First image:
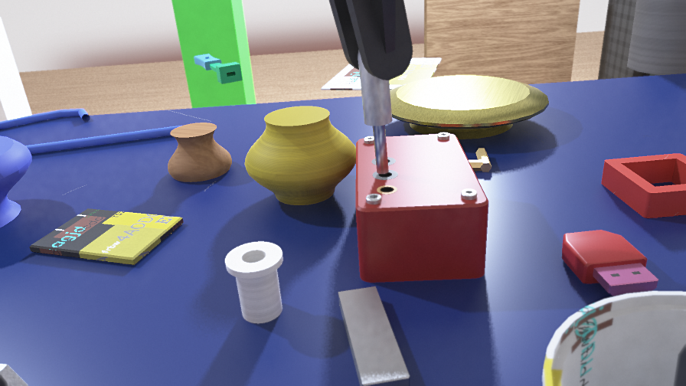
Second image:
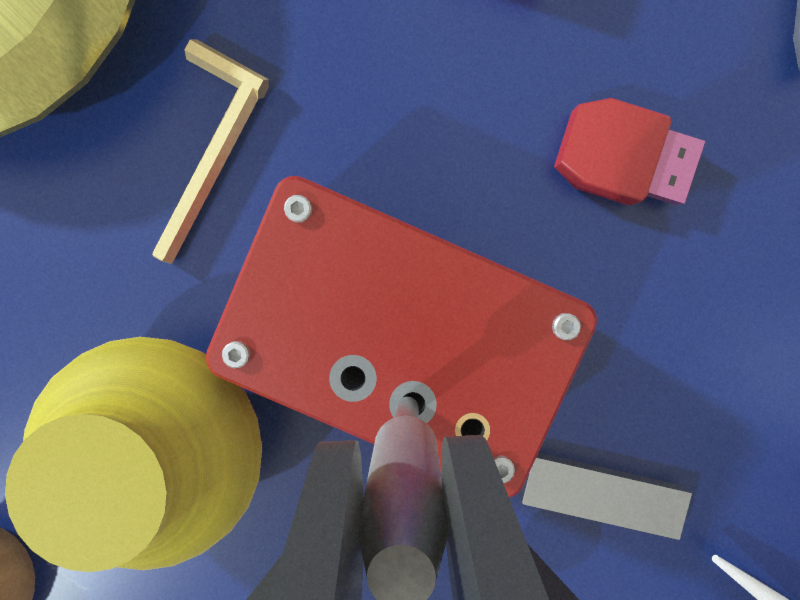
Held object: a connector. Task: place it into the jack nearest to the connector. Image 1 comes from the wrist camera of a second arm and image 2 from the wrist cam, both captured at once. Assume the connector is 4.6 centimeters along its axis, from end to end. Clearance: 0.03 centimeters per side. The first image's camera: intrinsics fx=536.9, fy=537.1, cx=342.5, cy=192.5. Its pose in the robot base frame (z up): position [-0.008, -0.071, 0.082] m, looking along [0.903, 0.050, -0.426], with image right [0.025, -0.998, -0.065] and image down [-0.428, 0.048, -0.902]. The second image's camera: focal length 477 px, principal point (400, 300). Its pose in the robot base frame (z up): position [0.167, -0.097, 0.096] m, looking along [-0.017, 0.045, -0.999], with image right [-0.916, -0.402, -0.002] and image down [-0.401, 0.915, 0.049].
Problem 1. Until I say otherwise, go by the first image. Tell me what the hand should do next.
Swing the connector's back end 3 deg to the right, pivoting on its tip. Shift the connector 0.8 mm to the right and 0.8 mm nearer to the camera. Then push it straight in.
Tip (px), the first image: (382, 173)
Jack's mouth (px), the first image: (385, 174)
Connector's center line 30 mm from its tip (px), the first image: (375, 84)
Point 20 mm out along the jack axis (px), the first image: (383, 116)
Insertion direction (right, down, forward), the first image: [0.07, 0.90, 0.43]
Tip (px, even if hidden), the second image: (407, 406)
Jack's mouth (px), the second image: (412, 404)
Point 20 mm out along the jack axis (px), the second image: (416, 442)
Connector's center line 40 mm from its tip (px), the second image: (402, 535)
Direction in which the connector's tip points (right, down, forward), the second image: [0.03, -0.09, 1.00]
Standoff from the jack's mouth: 0.2 mm
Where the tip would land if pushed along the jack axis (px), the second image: (407, 406)
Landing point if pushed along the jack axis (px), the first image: (382, 173)
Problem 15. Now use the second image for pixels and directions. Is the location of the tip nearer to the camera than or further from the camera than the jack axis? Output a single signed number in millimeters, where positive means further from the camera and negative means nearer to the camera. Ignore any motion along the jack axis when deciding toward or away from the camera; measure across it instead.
0.3
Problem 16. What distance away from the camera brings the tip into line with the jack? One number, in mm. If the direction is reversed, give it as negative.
-0.3
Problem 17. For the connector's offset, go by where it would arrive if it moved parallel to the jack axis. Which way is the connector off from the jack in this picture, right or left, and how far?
Left, 1.1 mm
